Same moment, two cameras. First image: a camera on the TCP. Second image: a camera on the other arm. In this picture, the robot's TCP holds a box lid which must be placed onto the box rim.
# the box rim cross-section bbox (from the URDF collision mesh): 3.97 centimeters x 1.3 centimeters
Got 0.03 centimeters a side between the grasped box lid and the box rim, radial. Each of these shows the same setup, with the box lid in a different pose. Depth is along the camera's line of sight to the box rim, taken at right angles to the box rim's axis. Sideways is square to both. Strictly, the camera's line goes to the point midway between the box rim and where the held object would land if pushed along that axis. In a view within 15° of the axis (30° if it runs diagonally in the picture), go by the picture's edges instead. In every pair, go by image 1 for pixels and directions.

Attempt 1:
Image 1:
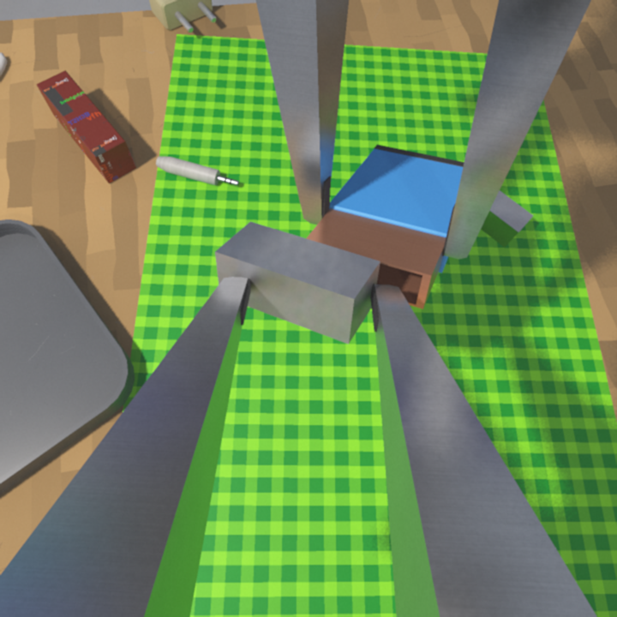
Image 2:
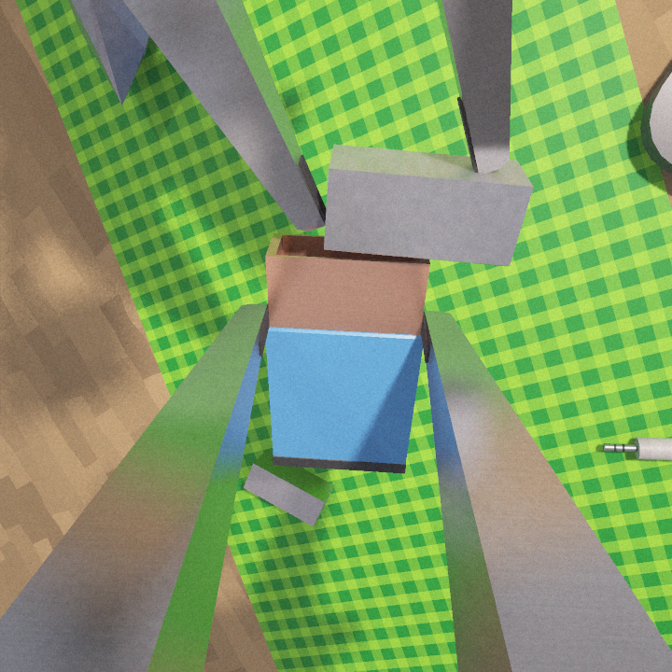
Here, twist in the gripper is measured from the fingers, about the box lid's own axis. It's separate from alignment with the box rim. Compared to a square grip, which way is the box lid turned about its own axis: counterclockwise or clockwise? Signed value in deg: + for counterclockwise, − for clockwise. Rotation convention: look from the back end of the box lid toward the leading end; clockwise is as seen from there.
0
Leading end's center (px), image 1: [311, 262]
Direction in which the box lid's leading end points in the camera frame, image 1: [0.45, -0.58, 0.68]

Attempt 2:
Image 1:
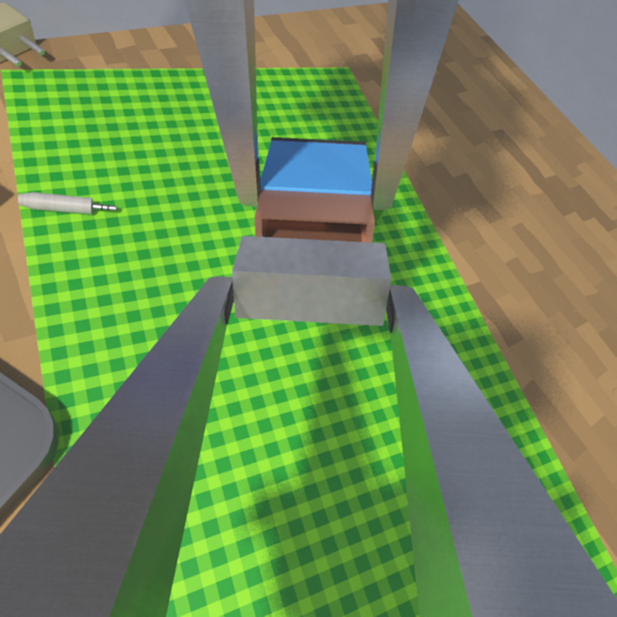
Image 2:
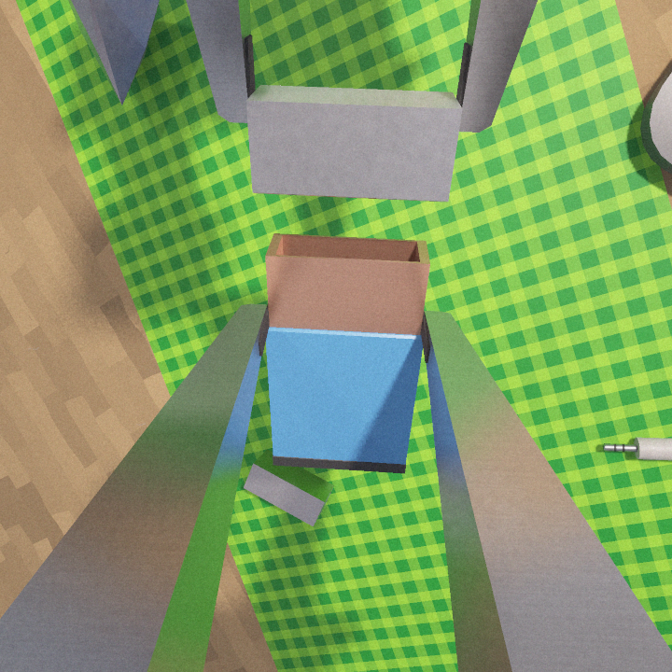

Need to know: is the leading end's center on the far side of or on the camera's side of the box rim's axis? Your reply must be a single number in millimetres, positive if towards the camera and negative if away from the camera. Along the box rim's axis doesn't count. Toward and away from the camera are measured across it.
0.0

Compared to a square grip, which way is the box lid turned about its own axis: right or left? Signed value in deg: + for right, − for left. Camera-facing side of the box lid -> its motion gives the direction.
0
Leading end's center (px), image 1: [312, 262]
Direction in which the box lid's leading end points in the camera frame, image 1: [0.03, -0.62, 0.79]

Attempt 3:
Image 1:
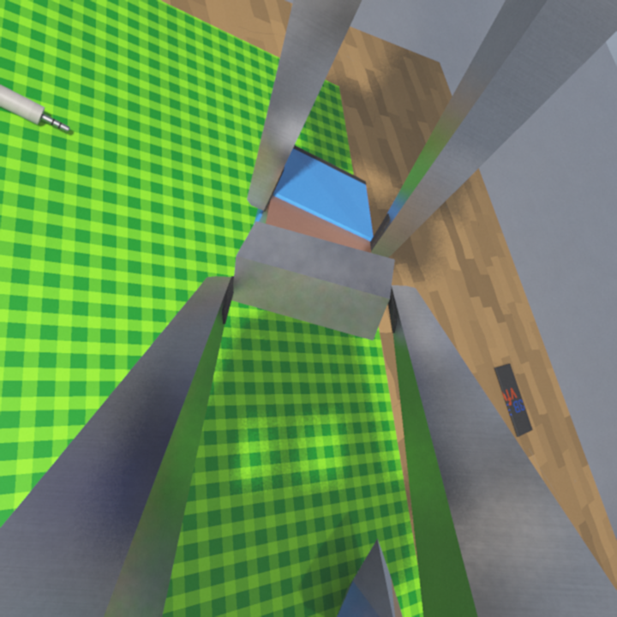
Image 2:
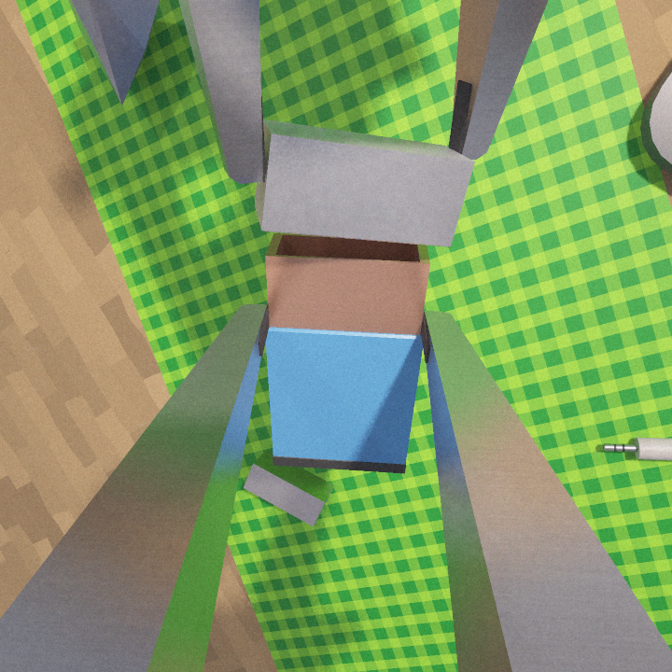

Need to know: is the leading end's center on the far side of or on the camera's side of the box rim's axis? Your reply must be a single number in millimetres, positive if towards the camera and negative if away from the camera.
6.5

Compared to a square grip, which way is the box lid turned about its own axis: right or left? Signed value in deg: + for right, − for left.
9
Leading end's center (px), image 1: [319, 261]
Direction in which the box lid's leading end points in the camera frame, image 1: [0.20, -0.63, 0.75]

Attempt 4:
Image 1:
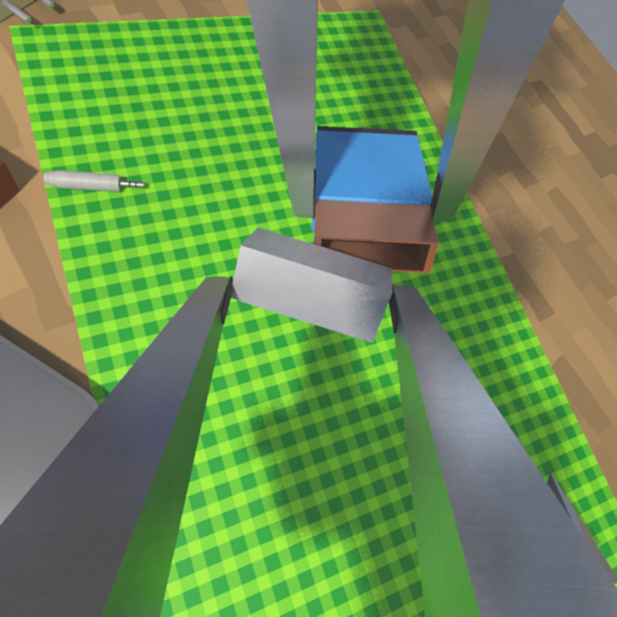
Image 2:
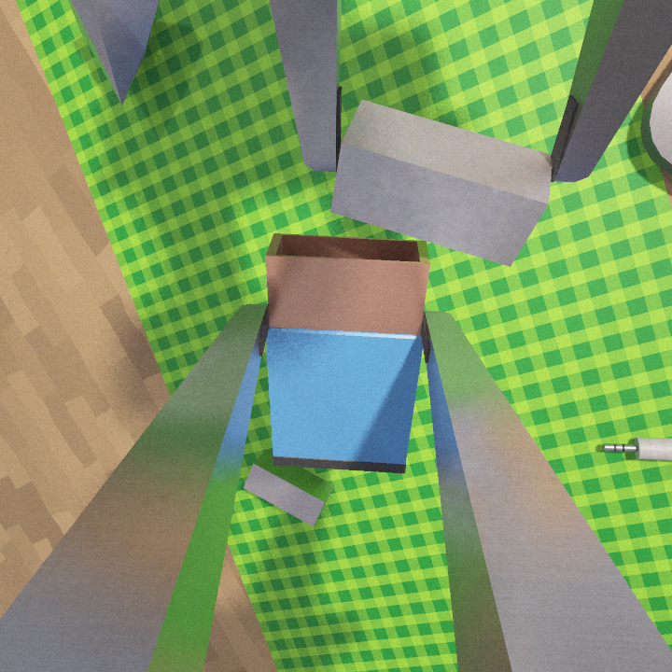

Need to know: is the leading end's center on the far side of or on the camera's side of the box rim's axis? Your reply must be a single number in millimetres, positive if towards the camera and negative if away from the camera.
1.9

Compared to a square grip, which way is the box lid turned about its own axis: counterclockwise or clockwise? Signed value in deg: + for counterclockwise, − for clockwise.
-13
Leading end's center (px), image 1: [317, 271]
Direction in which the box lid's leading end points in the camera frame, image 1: [0.15, -0.42, 0.90]
